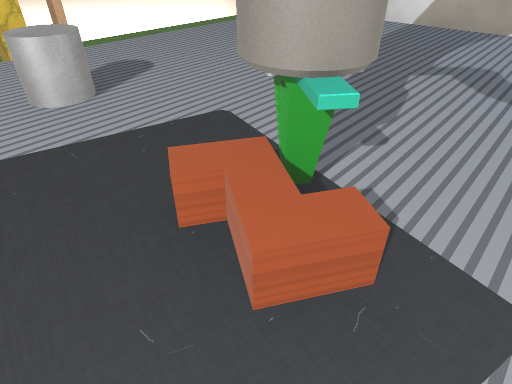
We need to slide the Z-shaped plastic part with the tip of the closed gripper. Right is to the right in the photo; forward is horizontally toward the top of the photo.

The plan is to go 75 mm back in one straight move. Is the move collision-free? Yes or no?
No
